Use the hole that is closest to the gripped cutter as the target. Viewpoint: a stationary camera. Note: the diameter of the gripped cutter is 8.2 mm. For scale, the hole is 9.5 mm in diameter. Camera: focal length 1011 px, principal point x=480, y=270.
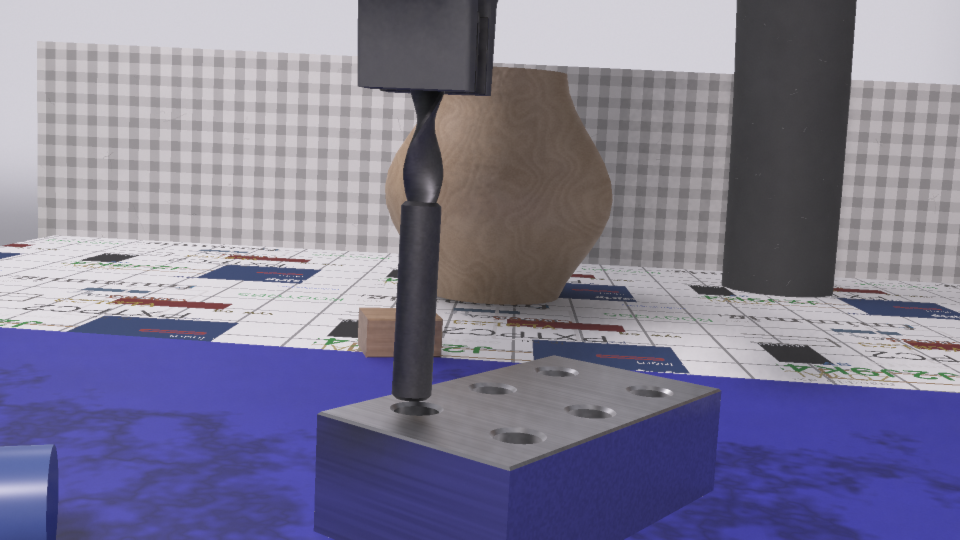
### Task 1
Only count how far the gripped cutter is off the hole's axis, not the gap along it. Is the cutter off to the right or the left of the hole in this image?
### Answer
The left
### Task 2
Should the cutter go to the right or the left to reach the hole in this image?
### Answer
The right
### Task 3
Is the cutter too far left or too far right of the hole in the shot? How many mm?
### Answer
Left, 1 mm
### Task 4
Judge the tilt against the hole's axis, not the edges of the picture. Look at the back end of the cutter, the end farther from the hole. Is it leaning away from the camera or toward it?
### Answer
Away
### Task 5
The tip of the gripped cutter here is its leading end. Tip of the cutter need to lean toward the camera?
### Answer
No
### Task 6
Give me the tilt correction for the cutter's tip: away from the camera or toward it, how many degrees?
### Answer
Away from the camera, 3°
